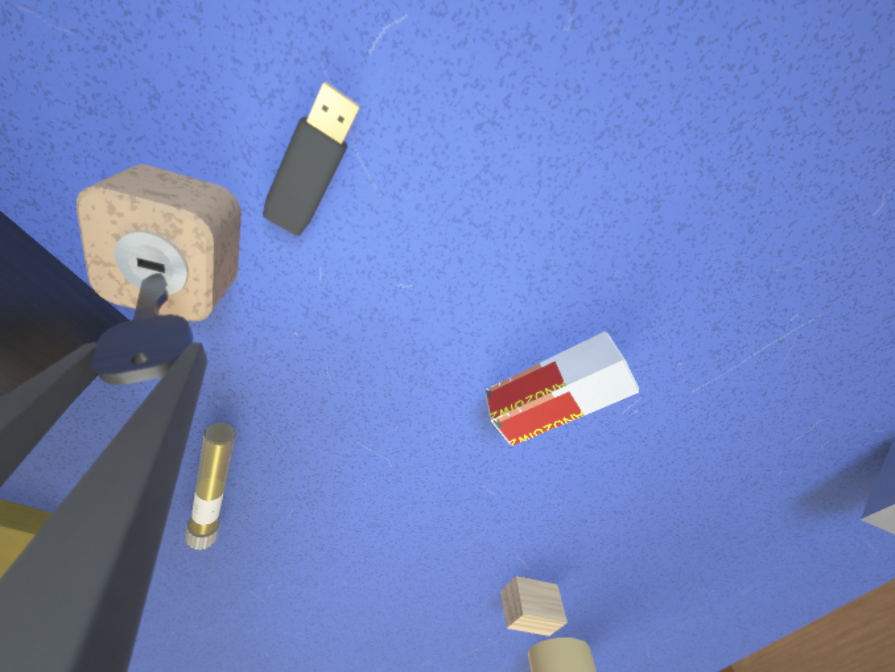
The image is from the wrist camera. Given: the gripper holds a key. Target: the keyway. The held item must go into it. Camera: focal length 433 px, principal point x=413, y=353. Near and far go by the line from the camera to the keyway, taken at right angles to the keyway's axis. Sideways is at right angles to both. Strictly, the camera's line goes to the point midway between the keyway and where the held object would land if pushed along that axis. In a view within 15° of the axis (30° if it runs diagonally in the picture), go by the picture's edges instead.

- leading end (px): x=158, y=277
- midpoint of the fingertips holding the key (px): x=150, y=349
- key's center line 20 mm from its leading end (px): x=151, y=313
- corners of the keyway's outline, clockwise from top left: x=136, y=257, x=164, y=264, x=165, y=273, x=137, y=266
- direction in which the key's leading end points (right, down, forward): [-0.32, -0.64, 0.70]
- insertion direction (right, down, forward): [0.00, -0.59, 0.81]
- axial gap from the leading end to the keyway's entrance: 1.9 mm
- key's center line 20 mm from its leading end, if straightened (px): x=123, y=309

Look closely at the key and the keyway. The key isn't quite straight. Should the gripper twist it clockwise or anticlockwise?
clockwise

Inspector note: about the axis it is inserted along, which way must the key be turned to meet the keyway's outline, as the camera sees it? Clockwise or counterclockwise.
clockwise

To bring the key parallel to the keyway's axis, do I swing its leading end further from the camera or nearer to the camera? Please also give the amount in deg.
12° nearer

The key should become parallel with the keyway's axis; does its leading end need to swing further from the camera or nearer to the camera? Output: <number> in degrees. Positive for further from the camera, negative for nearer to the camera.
-12

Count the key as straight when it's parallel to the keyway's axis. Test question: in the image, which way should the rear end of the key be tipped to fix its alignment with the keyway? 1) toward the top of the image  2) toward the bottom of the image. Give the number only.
1
